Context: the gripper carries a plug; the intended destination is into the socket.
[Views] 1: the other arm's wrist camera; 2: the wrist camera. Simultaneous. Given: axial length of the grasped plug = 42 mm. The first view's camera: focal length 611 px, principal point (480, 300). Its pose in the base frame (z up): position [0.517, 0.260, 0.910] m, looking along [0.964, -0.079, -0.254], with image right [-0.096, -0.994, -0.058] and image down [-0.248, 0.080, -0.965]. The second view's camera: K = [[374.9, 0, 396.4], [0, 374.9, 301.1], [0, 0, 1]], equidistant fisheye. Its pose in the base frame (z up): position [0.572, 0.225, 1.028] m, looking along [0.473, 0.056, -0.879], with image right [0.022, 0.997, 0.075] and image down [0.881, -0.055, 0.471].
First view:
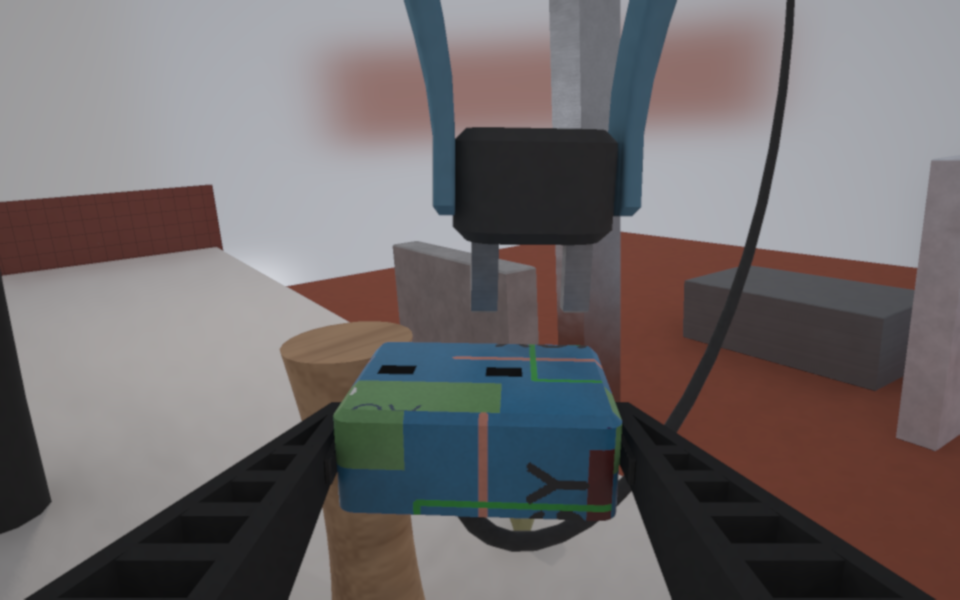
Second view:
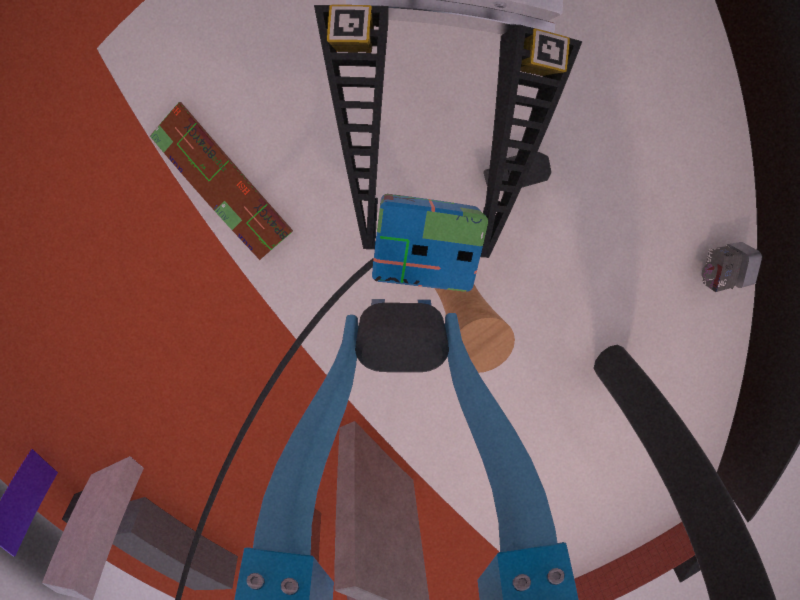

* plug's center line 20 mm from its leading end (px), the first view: (532, 228)

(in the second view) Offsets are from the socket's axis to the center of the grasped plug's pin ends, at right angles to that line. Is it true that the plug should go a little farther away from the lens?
No

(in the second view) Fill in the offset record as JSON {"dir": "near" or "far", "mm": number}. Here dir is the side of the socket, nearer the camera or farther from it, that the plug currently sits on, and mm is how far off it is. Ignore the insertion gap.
{"dir": "far", "mm": 18.7}
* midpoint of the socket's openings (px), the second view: (442, 253)
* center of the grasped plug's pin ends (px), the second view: (401, 302)
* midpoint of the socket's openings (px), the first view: (450, 370)
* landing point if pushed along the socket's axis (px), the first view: (528, 333)

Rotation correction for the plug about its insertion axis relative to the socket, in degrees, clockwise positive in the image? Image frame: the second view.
+7

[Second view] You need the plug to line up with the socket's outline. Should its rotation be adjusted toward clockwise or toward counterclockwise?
It should be adjusted toward clockwise.
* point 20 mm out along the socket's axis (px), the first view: (449, 275)
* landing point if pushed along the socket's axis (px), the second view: (400, 297)
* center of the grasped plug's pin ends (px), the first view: (529, 310)

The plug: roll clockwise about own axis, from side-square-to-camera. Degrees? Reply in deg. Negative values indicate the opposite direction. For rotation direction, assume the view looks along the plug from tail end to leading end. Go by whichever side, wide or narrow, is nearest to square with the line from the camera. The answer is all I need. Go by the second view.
2
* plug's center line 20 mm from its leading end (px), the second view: (401, 324)
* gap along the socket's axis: 5.8 mm

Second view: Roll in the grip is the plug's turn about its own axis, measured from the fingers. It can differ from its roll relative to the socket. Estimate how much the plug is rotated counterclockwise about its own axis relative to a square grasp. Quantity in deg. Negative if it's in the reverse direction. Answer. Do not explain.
-2

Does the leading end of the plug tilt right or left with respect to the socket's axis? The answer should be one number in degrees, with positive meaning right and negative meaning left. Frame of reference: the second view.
1

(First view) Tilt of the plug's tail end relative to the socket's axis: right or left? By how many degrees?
1° right

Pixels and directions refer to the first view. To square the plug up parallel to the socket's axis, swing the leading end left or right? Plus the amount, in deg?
1° right
